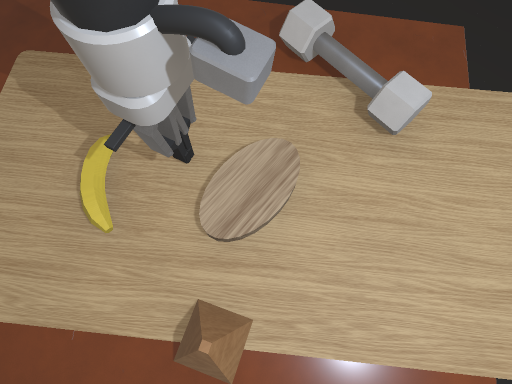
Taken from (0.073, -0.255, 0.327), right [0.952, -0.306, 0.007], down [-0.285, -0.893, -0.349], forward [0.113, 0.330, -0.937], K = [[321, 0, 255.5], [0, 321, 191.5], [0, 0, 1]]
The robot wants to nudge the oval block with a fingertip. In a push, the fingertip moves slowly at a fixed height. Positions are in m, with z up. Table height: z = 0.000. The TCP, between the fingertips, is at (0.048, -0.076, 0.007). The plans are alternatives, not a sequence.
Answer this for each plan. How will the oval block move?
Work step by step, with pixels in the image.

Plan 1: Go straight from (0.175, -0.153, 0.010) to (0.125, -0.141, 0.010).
Center of mass: (251, 188)
Path: (315, 182) to (267, 186)
The line of the push goes through the center of mass.
That leaves almost no lever to turn it.
Answer: It slides along with almost no turn.

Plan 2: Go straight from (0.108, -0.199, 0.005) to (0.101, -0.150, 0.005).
Center of mass: (251, 188)
Path: (269, 244) to (248, 202)
Looking along the push, its line passes 0.009 m left of the center of mass.
Pushing on the left turns it clockwise.
Answer: It slides, and turns clockwise by about 15° (seen from above).

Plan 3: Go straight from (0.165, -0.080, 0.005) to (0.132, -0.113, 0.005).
Center of mass: (251, 188)
Path: (283, 131) to (264, 164)
Looking along the push, its line passes 0.001 m right of the center of mass.
That leaves almost no lever to turn it.
Answer: It slides along with almost no turn.

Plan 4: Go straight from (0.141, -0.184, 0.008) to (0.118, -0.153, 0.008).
Center of mass: (251, 188)
Path: (294, 219) to (265, 199)
Looking along the push, its line passes 0.002 m left of the center of mass.
That leaves almost no lever to turn it.
Answer: It slides along with almost no turn.

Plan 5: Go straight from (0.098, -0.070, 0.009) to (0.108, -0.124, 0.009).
Center of mass: (251, 188)
Path: (224, 137) to (247, 177)
Looking along the push, its line passes 0.002 m left of the center of mass.
That leaves almost no lever to turn it.
Answer: It slides along with almost no turn.

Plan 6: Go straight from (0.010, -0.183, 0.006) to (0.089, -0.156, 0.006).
Center of mass: (251, 188)
Path: (170, 258) to (239, 210)
Looking along the push, its line passes 0.012 m right of the center of mass.
Pushing on the right turns it counterclockwise.
Answer: It slides, and turns counterclockwise by about 10° (seen from above).
